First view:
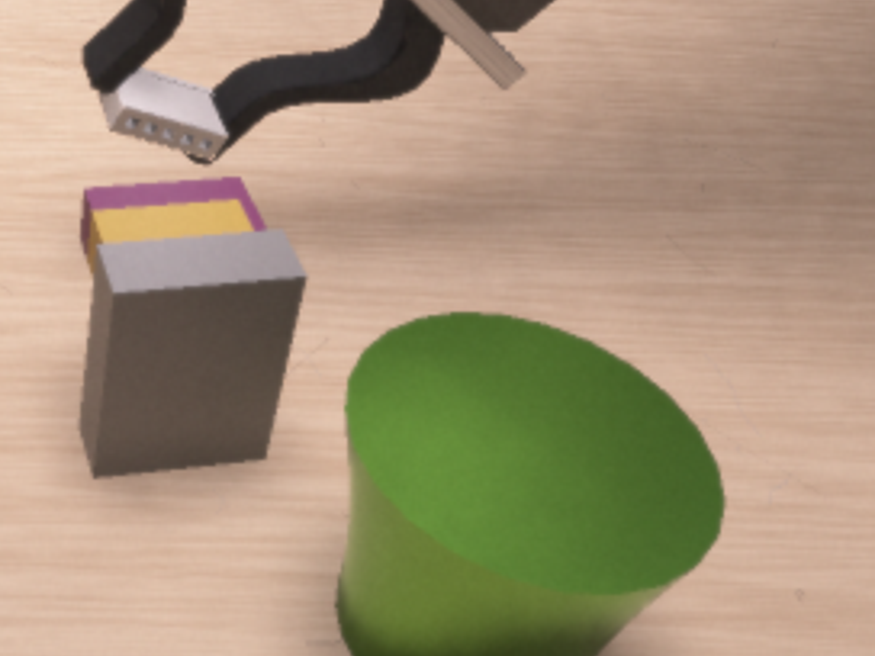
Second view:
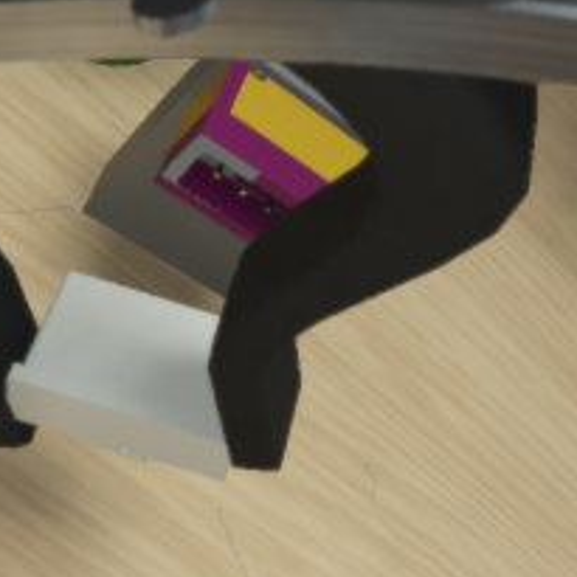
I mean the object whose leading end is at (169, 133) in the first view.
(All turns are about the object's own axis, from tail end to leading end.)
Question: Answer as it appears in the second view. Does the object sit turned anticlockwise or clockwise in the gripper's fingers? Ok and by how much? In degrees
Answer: Clockwise, 20 degrees
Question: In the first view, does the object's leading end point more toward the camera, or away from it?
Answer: Toward
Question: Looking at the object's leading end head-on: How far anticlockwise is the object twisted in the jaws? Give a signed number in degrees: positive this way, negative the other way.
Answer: +20
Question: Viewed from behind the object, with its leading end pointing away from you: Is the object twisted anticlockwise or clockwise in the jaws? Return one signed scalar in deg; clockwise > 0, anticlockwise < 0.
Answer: +20
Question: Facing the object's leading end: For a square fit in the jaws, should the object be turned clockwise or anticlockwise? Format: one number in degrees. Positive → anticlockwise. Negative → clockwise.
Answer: -20
